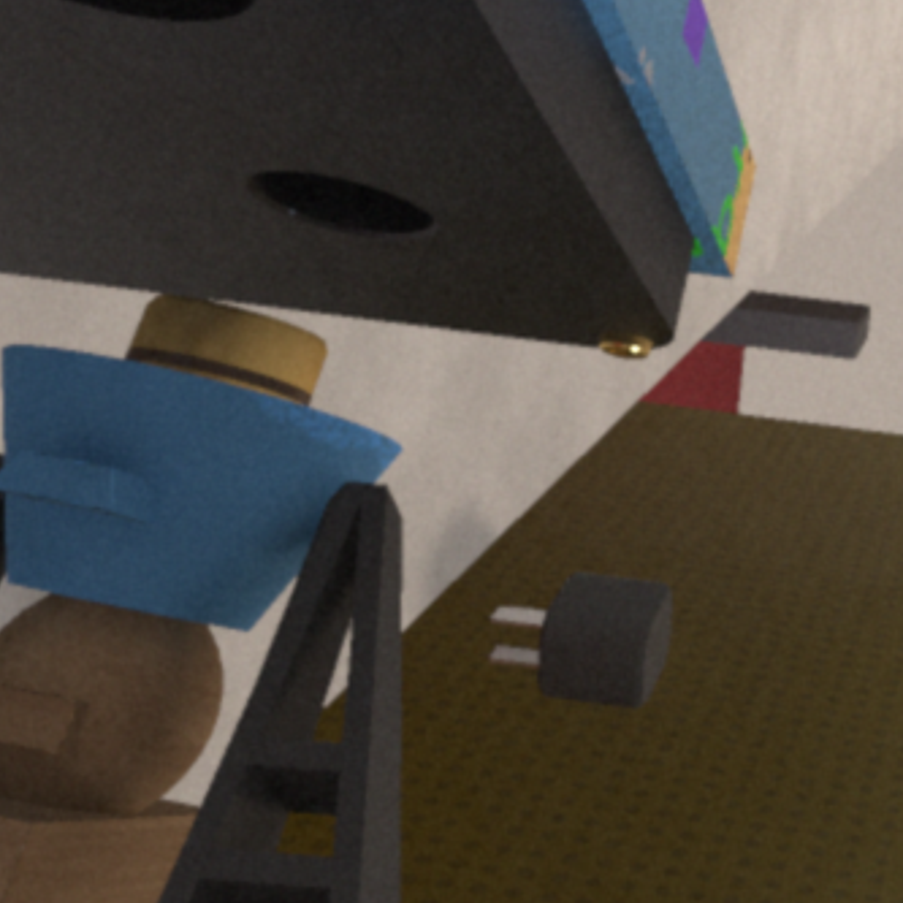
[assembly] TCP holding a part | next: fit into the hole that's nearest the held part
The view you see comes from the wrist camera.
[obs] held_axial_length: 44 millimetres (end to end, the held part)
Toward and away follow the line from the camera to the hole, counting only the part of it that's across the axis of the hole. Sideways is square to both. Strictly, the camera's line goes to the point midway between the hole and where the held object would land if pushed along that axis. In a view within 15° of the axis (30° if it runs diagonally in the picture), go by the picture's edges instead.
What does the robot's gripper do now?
Swing the part's rear end 3° to the right and 3° toward the viewer, pivoting on its leading end. Shift the part 4.4 mm to the right and 10.5 mm away from the viewer. Then guide it straight in.
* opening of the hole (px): (343, 207)
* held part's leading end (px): (241, 321)
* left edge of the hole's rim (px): (251, 183)
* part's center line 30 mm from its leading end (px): (75, 752)
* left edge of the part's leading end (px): (154, 298)
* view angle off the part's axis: 81°
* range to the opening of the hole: 14.5 cm
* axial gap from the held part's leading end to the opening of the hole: 13.4 mm
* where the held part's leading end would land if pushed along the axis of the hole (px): (297, 155)
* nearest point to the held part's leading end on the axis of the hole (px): (294, 362)
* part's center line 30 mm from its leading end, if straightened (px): (97, 757)
